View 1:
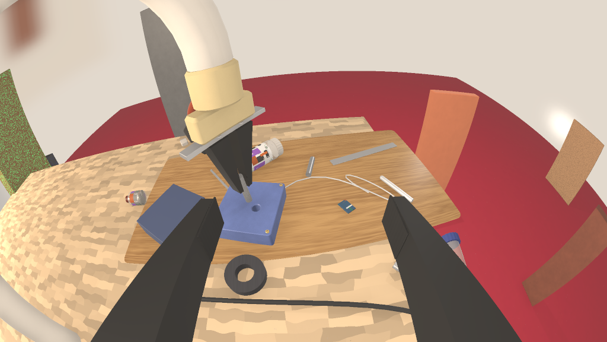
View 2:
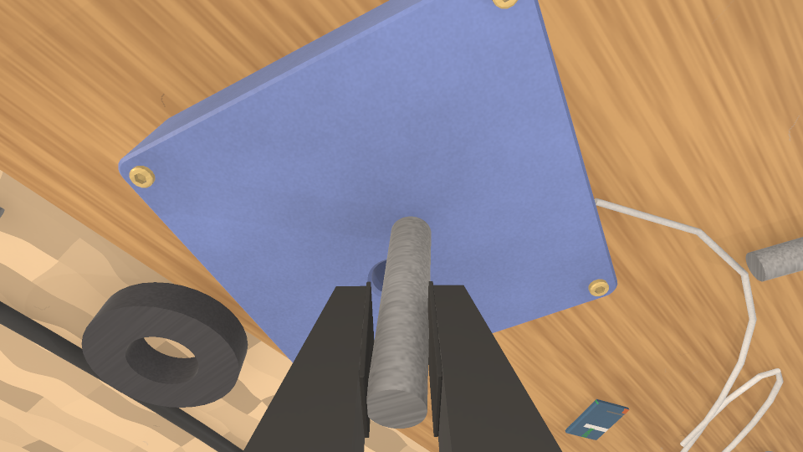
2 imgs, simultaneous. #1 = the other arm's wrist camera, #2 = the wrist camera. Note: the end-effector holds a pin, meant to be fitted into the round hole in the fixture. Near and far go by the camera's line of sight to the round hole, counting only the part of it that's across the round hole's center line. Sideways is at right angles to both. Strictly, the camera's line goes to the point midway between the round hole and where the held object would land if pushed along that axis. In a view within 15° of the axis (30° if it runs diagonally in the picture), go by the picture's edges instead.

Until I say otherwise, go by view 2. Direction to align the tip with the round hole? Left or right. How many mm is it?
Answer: left, 4 mm

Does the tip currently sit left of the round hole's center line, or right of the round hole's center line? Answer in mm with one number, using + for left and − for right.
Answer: -4

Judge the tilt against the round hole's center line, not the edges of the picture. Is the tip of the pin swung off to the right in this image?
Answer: Yes.

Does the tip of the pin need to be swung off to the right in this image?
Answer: No.

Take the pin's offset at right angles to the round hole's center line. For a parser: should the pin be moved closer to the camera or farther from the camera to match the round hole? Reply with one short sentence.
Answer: It should be moved farther from the camera.

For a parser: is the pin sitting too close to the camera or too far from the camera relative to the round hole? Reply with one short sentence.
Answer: It is too close to the camera.
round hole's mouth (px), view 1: (256, 207)
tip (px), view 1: (249, 200)
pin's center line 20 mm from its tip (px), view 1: (245, 191)
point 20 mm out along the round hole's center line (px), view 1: (253, 198)
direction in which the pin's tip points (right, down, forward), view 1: [0.10, 0.73, 0.68]
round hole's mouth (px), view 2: (395, 280)
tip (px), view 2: (411, 233)
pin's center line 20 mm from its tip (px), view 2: (406, 286)
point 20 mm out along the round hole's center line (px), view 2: (394, 334)
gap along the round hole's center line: 3 mm
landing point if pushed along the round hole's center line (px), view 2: (410, 227)
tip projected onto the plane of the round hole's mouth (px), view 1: (249, 201)
